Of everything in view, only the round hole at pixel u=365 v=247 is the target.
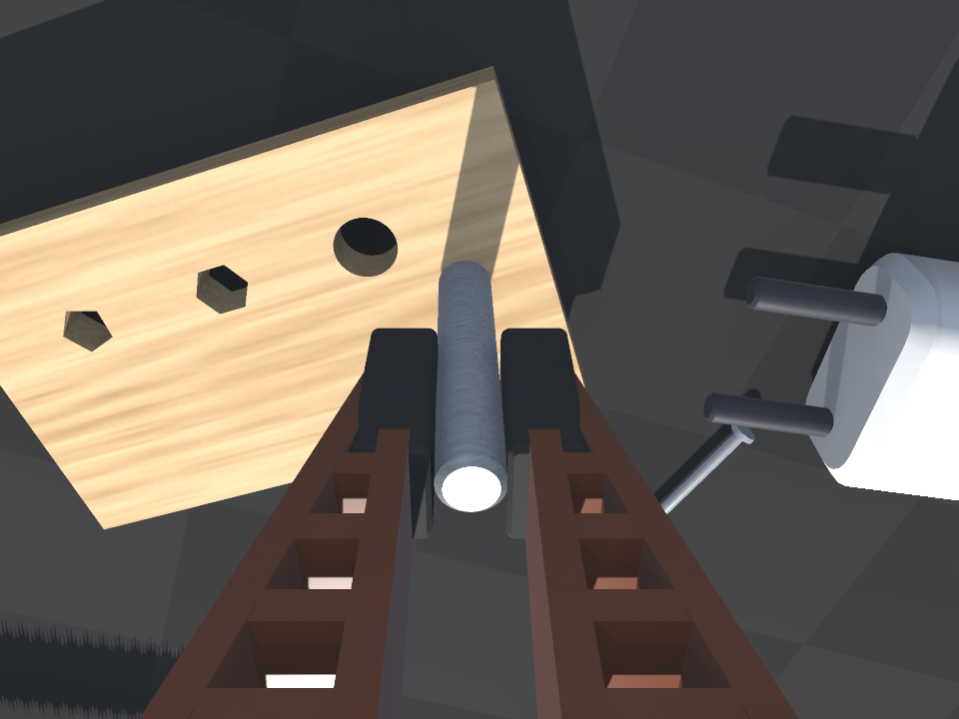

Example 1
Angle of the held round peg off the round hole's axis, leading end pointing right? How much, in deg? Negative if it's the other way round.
-1
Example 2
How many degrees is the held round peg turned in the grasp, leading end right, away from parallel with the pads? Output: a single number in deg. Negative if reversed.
-1
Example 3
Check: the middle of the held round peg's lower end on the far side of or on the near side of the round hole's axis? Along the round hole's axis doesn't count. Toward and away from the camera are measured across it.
Far side
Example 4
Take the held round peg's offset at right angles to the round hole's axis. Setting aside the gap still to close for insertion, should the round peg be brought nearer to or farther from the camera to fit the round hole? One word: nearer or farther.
nearer
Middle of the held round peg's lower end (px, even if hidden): (464, 281)
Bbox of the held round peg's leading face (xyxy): [444, 263, 484, 299]
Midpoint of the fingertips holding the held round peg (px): (469, 368)
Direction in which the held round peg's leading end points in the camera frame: [-0.02, -0.53, 0.84]
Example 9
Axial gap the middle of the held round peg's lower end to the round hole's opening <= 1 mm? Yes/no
Yes
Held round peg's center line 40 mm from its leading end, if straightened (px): (462, 483)
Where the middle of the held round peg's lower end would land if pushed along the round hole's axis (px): (464, 281)
